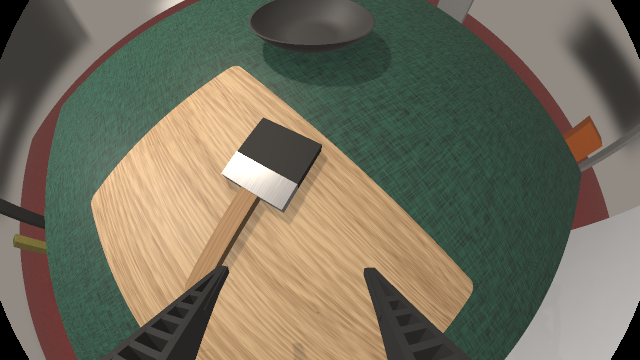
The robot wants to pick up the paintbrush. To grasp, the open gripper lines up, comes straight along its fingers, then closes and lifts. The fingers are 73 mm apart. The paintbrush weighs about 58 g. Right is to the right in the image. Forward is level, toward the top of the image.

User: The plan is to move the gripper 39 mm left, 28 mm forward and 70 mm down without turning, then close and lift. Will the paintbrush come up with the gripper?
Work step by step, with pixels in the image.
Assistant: Open fingertips: (220, 230) and (299, 233)
Their height above the table: 2 mm
Way in: a finger hits the paintbrush at (214, 240).
Answer: No

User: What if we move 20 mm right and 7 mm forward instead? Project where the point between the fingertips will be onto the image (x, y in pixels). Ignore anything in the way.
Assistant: (333, 261)

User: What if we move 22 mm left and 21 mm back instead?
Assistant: (254, 307)
